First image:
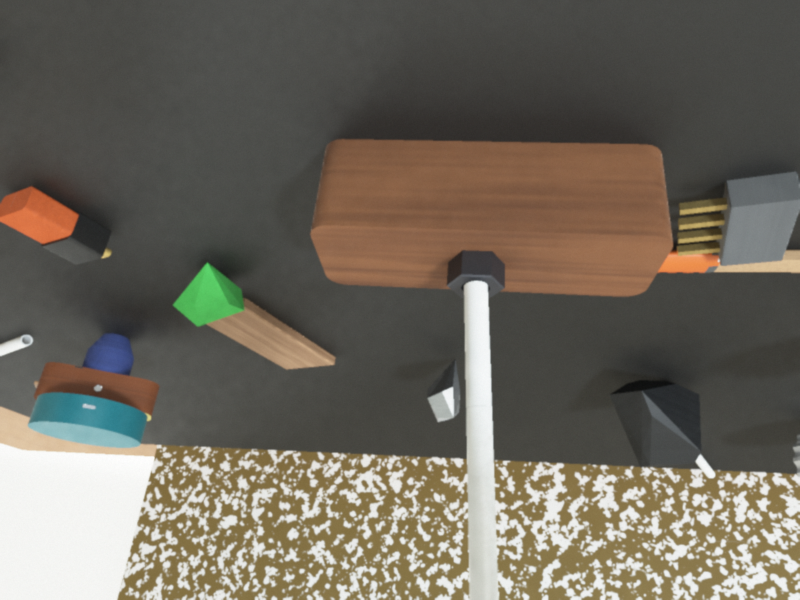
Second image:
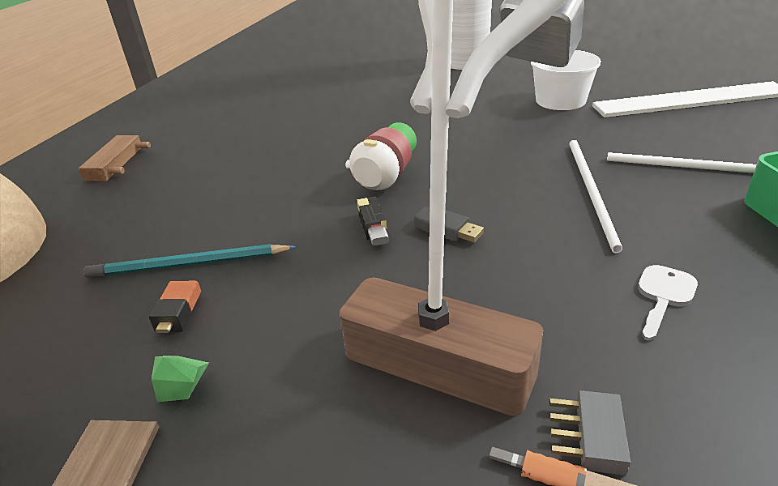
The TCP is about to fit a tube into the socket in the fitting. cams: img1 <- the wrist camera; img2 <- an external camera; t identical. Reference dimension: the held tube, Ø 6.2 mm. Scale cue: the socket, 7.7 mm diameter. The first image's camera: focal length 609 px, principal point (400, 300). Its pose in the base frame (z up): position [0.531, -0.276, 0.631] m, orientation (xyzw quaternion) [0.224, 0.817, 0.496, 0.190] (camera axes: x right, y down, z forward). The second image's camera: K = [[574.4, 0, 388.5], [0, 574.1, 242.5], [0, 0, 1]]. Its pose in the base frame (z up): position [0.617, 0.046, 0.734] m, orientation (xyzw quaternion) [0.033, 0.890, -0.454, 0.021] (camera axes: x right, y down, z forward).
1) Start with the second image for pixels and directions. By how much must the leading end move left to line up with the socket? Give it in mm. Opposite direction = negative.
0.8
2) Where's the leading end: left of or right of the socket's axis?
Right
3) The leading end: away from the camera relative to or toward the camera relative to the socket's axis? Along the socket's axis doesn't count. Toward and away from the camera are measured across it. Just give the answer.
Away
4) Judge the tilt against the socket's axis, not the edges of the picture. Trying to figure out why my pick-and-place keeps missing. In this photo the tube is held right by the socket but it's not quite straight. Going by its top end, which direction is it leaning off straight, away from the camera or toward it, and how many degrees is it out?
Toward the camera, 3°
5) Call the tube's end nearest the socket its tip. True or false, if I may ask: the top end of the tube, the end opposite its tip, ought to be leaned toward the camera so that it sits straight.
False
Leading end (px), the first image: (475, 286)
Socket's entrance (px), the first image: (475, 288)
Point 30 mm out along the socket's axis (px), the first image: (471, 396)
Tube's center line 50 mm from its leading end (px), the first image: (480, 481)
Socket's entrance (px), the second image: (433, 307)
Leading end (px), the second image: (434, 304)
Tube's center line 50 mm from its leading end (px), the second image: (437, 216)
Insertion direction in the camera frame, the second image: [0.07, 0.81, 0.59]
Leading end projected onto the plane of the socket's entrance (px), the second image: (434, 304)
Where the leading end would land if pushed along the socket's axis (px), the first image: (475, 285)
